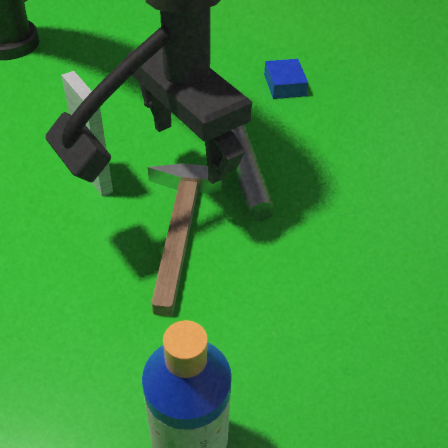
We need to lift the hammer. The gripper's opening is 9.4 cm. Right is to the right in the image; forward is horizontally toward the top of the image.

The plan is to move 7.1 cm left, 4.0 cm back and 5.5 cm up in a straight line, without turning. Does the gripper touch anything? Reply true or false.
true
